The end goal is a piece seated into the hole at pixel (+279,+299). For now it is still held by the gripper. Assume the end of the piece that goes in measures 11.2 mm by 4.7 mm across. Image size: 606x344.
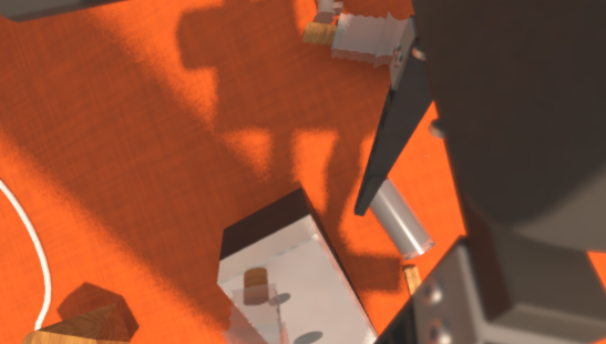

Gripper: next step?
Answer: Turn the piece 19° counterclockwise, as seen from its tail end. Shift the piece 10.7 mm right and 18.6 mm farther from the camera. Then push it straight in.
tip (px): (255, 271)
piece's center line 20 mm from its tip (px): (256, 299)
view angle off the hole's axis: 41°
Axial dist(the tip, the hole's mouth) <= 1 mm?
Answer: yes
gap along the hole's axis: 0.2 mm
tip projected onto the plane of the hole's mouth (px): (255, 271)
